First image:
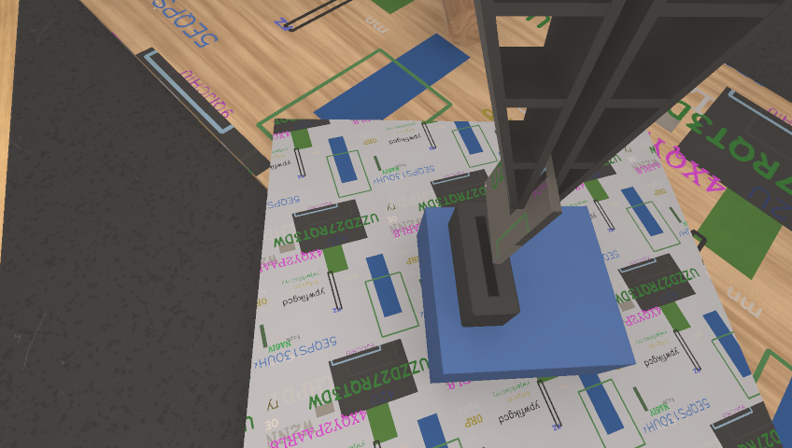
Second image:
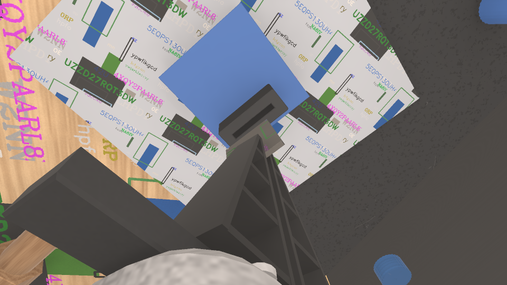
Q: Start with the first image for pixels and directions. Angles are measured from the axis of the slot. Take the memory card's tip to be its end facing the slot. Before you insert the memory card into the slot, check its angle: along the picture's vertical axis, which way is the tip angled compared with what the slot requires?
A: Up
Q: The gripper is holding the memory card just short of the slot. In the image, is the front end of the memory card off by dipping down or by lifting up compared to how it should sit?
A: up
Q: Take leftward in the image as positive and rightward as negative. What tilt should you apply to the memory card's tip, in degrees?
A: -3.0°
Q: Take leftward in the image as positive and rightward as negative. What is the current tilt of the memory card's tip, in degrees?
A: 3.0°
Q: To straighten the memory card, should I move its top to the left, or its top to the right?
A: Top to the left
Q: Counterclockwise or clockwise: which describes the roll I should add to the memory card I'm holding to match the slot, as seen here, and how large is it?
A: Counterclockwise, 2.8°.
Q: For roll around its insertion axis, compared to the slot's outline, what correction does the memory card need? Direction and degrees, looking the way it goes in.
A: Counterclockwise 2.8°
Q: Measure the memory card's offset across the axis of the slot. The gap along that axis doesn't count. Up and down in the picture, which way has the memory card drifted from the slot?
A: Up
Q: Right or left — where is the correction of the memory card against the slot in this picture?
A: Right
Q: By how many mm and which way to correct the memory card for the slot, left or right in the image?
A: 0.9 mm right
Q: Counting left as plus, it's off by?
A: 0.9 mm
